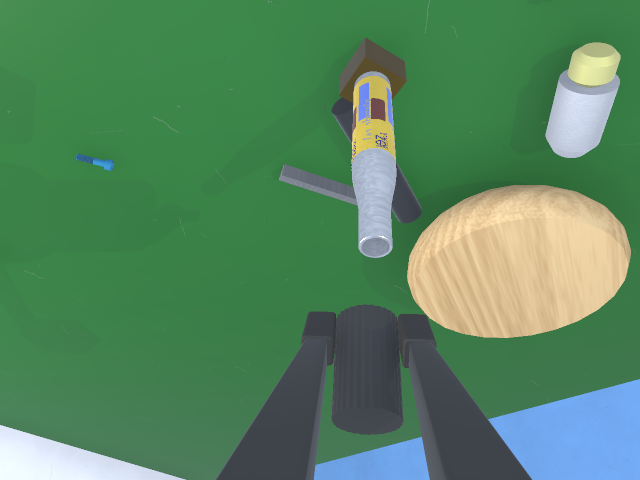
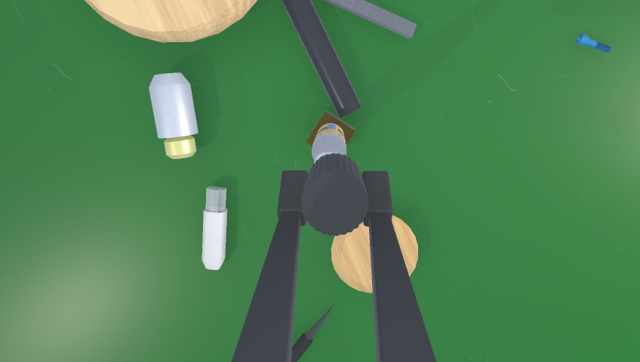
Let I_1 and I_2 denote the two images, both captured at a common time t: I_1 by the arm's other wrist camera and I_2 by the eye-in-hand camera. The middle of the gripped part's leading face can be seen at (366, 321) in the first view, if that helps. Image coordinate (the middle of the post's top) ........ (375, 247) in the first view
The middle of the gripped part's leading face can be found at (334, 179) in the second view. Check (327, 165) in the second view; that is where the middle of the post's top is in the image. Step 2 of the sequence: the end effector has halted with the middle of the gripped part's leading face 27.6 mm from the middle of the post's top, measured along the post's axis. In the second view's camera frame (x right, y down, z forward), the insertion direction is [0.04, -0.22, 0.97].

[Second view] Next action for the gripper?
Shift the gripped part 2.9 mm left and 0.6 mm toward the bottom of the picture. Then guide it straight on.
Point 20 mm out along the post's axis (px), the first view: (376, 298)
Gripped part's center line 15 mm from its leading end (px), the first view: (366, 370)
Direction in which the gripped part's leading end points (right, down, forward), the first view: [0.06, -0.74, 0.66]
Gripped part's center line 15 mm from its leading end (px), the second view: (334, 191)
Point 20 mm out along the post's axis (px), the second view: (326, 176)
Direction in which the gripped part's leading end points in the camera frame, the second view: [0.04, -0.22, 0.97]
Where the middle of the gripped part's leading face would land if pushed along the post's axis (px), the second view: (335, 164)
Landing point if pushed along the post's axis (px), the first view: (366, 248)

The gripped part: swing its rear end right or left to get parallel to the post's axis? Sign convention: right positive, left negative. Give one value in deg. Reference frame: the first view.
0.0
